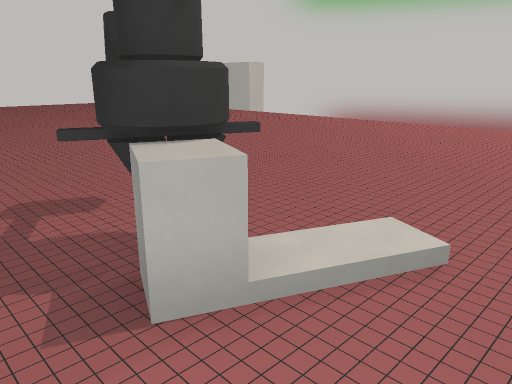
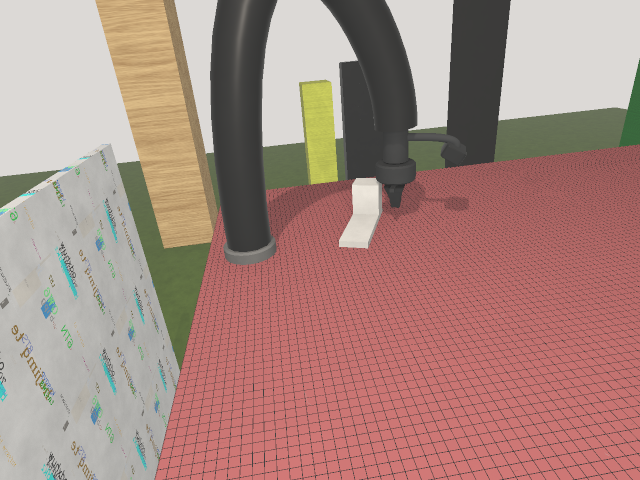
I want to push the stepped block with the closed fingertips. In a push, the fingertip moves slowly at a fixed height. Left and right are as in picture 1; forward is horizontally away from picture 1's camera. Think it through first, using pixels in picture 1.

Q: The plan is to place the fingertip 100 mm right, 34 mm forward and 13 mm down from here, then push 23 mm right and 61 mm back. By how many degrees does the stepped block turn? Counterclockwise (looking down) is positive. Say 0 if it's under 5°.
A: Center of mass: [237, 232]
Path: [325, 216] to [384, 251]
Looking along the push, its line passes 81 mm left of the center of mass.
Pushing on the left turns it clockwise.
Answer: -27
